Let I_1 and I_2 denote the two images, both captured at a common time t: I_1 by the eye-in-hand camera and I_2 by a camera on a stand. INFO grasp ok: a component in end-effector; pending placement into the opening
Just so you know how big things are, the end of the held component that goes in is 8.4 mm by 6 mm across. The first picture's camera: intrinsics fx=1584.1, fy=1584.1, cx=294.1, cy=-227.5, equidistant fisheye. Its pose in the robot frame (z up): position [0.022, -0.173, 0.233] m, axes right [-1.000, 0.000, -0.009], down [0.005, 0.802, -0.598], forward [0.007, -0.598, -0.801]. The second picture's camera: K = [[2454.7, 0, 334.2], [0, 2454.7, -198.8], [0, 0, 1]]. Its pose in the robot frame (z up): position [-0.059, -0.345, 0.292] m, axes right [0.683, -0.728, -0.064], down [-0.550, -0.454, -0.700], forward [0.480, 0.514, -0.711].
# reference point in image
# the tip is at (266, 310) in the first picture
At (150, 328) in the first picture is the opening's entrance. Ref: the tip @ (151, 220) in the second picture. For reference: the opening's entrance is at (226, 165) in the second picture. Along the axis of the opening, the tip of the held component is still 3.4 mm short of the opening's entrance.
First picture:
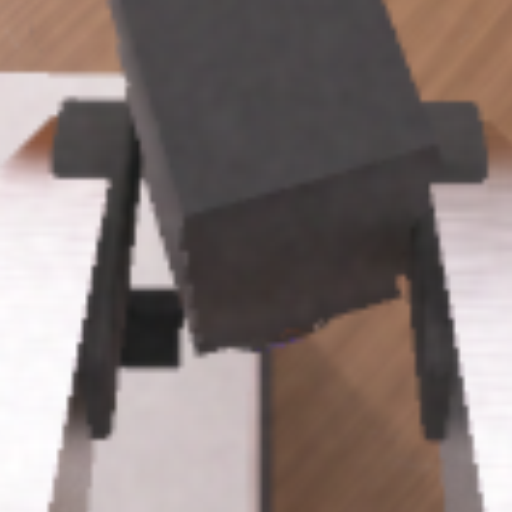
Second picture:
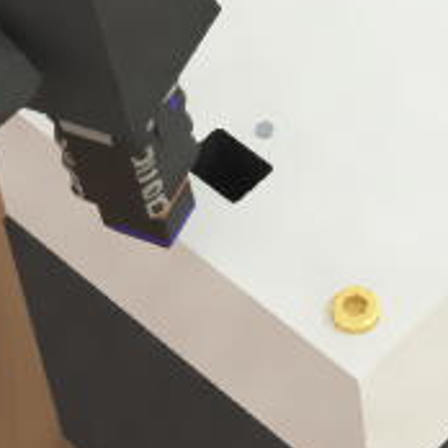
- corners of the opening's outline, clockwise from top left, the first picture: (121, 287), (183, 288), (181, 370), (117, 368)
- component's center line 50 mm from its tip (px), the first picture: (270, 134)
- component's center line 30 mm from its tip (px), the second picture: (95, 35)
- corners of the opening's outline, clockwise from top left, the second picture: (177, 161), (218, 125), (275, 168), (234, 205)
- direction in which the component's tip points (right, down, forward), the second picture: [0.13, 0.71, 0.70]
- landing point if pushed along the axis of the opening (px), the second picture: (155, 239)
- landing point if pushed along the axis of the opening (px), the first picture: (266, 320)

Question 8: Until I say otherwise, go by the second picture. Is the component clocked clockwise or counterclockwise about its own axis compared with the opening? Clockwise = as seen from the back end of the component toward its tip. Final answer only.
counterclockwise

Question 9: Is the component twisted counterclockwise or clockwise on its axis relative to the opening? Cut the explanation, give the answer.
counterclockwise

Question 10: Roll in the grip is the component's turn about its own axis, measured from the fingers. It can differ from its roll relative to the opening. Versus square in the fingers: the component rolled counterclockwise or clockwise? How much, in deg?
counterclockwise, 17°

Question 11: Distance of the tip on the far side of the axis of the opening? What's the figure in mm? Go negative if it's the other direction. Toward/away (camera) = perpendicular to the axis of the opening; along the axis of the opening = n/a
-7.7

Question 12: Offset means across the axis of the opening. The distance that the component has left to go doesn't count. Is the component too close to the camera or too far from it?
Too close

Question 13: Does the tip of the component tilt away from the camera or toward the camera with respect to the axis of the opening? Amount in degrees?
toward, 1°

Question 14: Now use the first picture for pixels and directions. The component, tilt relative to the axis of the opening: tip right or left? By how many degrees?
left, 1°

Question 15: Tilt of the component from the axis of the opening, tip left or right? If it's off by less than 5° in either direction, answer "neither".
neither
